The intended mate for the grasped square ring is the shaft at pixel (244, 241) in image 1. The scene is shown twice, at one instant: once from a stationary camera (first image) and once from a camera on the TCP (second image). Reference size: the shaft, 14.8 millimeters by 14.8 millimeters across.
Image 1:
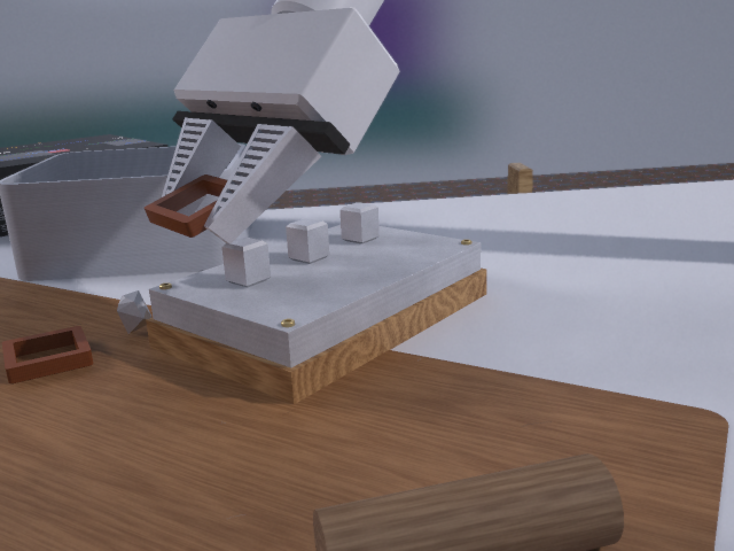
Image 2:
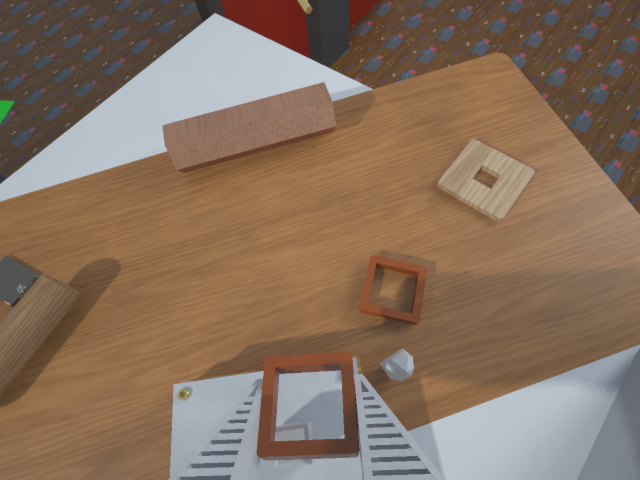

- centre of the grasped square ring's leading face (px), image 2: (310, 406)

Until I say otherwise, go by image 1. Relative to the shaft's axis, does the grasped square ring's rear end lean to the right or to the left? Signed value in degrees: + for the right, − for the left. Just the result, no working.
-12
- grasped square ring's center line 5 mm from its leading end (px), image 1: (197, 201)
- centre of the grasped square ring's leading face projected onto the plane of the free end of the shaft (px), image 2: (313, 405)
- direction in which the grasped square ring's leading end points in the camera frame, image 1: [0.20, 0.82, 0.54]

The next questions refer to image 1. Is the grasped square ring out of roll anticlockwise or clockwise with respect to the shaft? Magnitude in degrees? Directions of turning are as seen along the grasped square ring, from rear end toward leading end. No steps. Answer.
5 degrees clockwise

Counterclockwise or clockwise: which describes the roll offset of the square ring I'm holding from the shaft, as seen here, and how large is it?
Clockwise, 5°.
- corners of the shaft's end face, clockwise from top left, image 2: (276, 432), (303, 428), (306, 460), (278, 464)
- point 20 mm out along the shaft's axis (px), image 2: (283, 452)

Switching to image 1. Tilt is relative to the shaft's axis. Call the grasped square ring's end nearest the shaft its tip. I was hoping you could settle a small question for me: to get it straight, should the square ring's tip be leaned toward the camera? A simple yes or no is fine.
Yes

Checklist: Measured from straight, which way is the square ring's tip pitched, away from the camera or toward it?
The tip is pitched 12° away from the camera.
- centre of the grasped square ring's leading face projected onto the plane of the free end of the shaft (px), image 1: (205, 245)
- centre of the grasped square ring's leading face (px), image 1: (201, 211)
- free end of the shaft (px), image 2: (291, 446)
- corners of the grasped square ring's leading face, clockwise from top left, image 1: (148, 222), (209, 187), (255, 200), (191, 238)
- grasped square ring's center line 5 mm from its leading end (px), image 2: (308, 402)
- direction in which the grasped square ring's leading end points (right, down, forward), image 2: [0.13, 0.65, 0.75]
